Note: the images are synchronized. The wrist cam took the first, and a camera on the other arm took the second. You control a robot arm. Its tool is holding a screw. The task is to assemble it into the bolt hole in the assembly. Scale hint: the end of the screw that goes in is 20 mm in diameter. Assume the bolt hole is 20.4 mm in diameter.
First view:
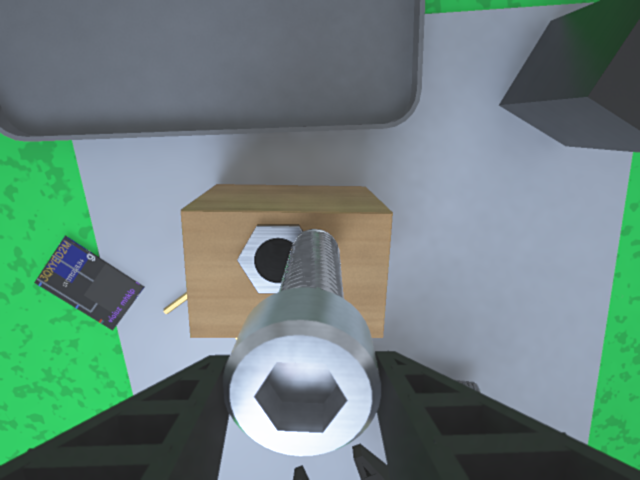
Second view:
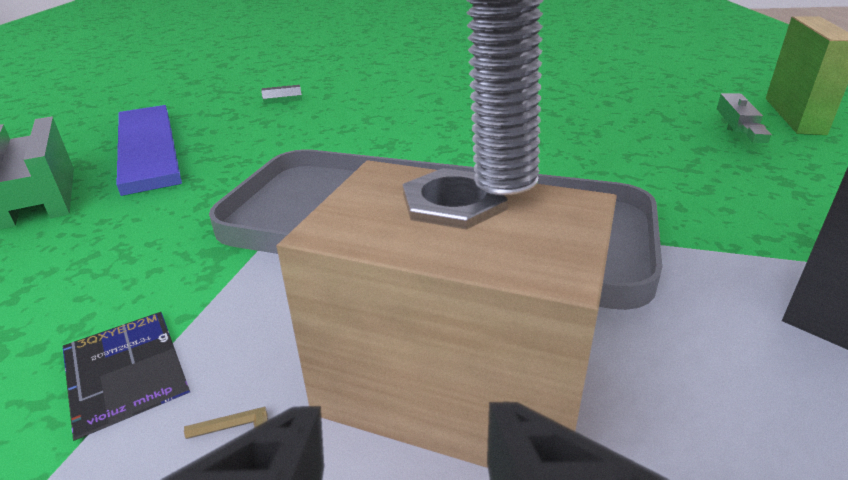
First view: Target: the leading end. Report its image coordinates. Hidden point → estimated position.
[315, 251]

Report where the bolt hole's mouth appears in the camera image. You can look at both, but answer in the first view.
[278, 260]

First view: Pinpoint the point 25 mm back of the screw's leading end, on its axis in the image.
[313, 273]

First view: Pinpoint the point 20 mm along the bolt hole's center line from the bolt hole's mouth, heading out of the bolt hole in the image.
[275, 279]

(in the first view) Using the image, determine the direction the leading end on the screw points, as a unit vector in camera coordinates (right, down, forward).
[0.03, -0.28, 0.96]

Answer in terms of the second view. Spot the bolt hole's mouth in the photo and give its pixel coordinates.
[453, 190]

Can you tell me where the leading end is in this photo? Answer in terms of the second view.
[506, 181]

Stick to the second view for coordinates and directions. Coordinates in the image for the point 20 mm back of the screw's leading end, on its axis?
[505, 119]

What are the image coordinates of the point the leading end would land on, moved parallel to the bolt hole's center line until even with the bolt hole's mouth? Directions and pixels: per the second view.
[506, 190]

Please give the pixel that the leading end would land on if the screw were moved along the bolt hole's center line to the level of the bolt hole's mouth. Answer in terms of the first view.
[315, 249]

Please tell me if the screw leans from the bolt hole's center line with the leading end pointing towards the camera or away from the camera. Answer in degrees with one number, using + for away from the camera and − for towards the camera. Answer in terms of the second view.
-1

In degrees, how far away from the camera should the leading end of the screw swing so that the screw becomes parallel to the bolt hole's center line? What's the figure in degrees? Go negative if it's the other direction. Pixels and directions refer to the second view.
+1

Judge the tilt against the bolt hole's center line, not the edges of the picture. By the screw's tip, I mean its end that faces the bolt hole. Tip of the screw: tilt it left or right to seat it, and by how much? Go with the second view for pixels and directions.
Left by 4°

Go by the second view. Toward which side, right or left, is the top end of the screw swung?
left

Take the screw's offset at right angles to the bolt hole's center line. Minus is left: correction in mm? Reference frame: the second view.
-16 mm

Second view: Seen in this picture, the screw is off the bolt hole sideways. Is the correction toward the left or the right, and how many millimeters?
Toward the left, 16 mm
